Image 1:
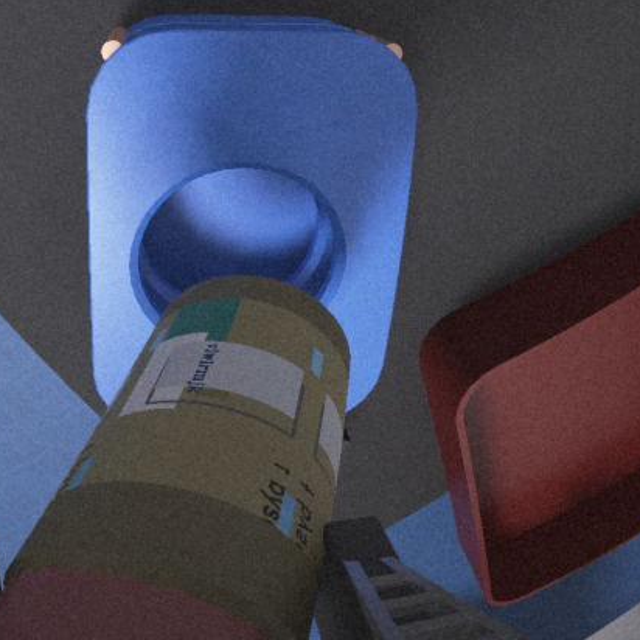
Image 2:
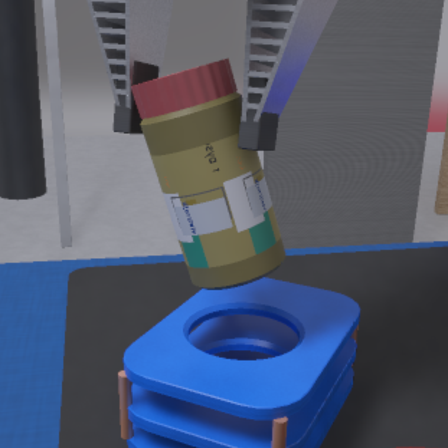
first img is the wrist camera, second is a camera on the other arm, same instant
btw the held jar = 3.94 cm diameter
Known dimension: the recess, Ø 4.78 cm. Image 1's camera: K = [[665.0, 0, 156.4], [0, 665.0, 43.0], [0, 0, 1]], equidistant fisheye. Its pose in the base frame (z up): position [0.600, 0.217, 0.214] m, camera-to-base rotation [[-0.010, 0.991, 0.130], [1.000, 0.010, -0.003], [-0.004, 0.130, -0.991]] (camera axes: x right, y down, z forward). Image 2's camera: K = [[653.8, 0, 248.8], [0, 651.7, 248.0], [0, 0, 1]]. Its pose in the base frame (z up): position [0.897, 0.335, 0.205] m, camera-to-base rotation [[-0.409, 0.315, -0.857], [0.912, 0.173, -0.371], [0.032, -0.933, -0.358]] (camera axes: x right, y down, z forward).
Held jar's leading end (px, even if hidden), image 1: [252, 352]
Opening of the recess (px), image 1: [239, 266]
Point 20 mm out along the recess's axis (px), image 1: [250, 308]
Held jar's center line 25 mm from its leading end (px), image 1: [224, 436]
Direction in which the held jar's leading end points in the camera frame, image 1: [0.30, -0.19, 0.93]
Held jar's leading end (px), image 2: [239, 271]
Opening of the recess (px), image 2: [244, 328]
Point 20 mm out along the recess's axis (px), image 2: [245, 286]
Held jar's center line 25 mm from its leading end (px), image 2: [222, 213]
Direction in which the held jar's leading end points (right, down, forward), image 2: [0.27, 0.92, 0.29]
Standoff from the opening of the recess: 28.8 mm
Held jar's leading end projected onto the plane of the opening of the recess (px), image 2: [238, 334]
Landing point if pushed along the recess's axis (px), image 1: [237, 286]
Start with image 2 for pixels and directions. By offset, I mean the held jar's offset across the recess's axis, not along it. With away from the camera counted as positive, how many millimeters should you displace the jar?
4.9 mm
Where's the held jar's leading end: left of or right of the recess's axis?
Left
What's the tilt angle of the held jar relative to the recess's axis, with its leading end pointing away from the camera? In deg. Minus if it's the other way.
-3.7
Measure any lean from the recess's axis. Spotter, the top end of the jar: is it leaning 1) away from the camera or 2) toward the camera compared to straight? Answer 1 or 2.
1
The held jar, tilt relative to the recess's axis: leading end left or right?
Right
